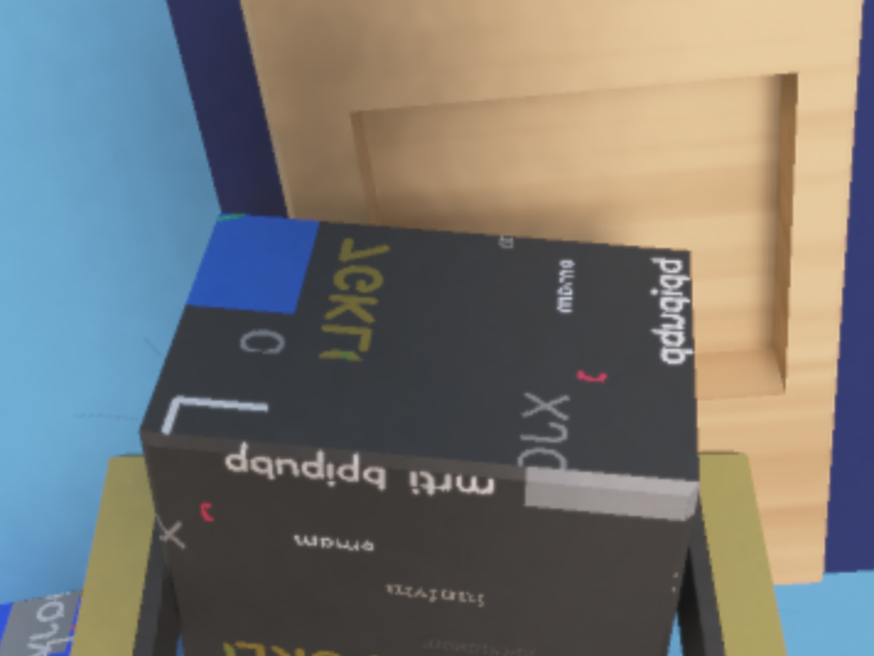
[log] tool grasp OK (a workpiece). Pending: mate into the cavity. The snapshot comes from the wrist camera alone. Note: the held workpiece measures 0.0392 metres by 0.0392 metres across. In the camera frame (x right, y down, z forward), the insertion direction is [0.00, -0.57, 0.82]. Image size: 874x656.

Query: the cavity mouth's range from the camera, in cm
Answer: 13.4 cm
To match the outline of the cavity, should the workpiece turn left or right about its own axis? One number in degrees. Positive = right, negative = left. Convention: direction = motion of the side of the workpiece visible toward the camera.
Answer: -7
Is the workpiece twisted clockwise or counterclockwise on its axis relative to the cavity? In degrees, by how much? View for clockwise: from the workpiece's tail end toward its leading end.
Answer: Clockwise, 7°
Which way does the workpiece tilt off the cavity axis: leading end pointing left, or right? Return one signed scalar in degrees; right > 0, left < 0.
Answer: 6
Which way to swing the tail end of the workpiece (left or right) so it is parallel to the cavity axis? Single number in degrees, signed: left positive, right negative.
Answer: -6
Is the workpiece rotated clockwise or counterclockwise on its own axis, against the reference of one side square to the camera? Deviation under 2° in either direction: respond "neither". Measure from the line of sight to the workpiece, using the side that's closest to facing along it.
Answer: Counterclockwise
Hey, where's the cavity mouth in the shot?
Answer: x=583, y=263
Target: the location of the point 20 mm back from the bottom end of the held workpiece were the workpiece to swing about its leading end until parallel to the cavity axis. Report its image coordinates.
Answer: x=449, y=566
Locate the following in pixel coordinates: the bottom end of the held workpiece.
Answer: x=450, y=385
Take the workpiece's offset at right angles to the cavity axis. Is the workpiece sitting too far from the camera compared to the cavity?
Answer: Yes
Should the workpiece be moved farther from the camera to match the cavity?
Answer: No
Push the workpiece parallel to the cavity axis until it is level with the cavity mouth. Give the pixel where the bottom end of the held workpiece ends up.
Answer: x=451, y=299
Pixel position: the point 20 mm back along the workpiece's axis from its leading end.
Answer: x=423, y=573
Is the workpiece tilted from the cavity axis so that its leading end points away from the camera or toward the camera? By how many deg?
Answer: Toward, 3°
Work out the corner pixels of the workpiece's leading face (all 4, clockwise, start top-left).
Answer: x=230, y=214, x=680, y=250, x=639, y=531, x=264, y=495
